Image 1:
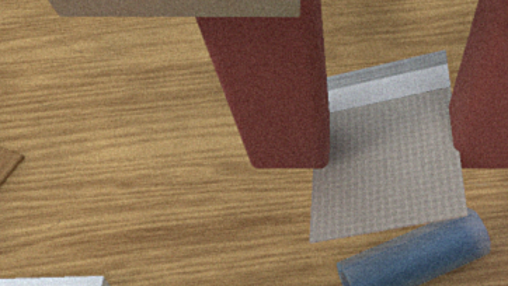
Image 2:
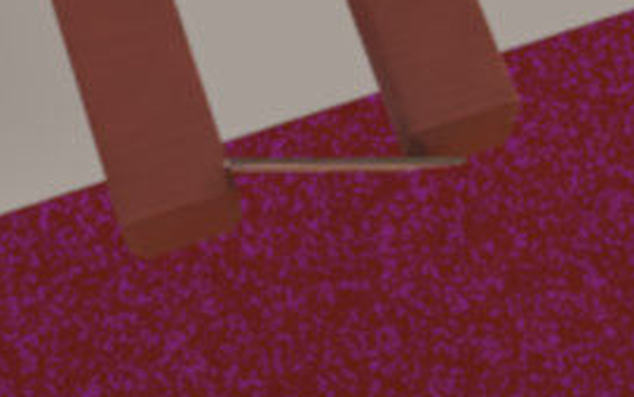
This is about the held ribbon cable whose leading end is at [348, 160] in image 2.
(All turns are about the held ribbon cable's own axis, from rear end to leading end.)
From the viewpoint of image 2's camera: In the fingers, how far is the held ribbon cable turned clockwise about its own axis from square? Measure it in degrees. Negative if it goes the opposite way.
17

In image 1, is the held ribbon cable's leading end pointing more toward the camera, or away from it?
Away

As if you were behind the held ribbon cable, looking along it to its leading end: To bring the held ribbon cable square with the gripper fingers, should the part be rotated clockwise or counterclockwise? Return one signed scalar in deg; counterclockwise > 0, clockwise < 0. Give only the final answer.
-17

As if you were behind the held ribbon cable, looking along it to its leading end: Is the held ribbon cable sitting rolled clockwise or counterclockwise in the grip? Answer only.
Counterclockwise
